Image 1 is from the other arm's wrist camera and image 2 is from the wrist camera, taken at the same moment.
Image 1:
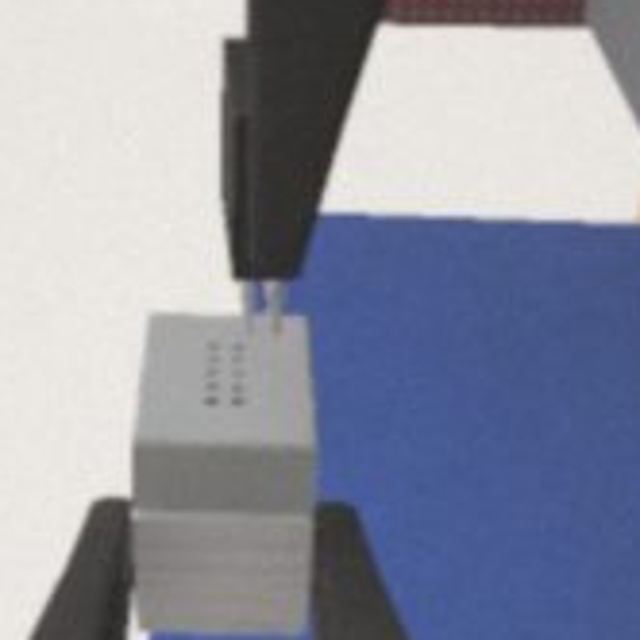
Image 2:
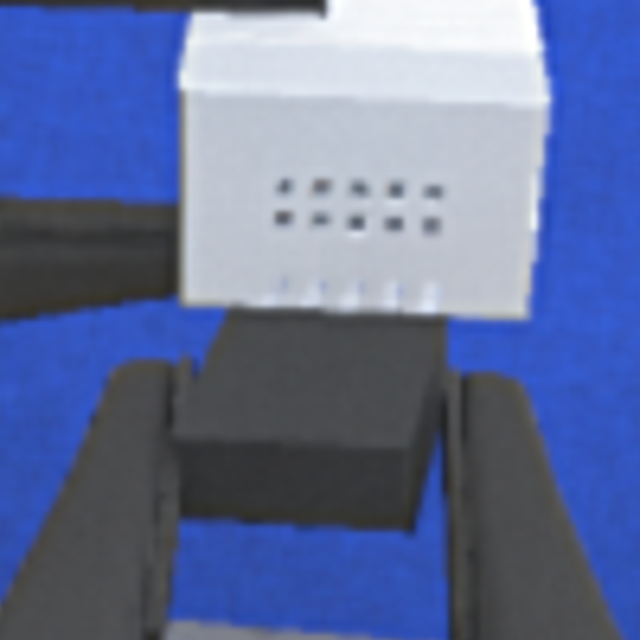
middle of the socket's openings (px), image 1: x=226, y=372
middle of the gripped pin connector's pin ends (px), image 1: x=256, y=298
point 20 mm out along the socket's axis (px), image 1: x=230, y=176
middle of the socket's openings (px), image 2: x=358, y=207
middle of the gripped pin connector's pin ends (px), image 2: x=357, y=299
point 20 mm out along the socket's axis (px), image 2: x=356, y=356
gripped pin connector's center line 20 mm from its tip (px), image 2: x=300, y=462
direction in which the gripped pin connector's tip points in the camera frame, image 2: [0.17, -0.51, 0.84]
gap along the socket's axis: 8.1 mm
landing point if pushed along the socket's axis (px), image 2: x=357, y=242
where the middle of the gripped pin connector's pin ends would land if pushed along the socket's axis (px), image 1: x=254, y=373
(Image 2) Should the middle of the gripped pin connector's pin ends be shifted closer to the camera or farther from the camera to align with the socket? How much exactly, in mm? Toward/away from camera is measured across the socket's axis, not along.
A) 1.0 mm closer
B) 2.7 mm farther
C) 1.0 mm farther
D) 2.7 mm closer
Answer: D
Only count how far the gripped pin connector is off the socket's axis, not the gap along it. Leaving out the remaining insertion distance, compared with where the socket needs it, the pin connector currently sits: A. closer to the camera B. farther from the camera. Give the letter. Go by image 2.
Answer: B
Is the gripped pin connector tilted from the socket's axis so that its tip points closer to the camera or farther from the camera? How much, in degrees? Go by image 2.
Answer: farther, 1°
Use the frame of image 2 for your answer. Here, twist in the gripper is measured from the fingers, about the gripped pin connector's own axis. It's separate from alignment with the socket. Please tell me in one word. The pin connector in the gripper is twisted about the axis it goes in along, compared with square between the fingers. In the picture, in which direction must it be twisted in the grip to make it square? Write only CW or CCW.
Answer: CW
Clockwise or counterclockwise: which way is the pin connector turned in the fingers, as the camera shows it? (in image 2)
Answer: counterclockwise
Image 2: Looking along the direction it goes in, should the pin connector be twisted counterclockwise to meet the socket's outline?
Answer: No.
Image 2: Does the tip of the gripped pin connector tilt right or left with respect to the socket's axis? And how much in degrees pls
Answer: right, 9°
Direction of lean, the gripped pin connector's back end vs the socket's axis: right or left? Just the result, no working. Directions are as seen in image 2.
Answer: left
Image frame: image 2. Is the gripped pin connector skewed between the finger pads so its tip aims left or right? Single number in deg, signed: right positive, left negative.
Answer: +9
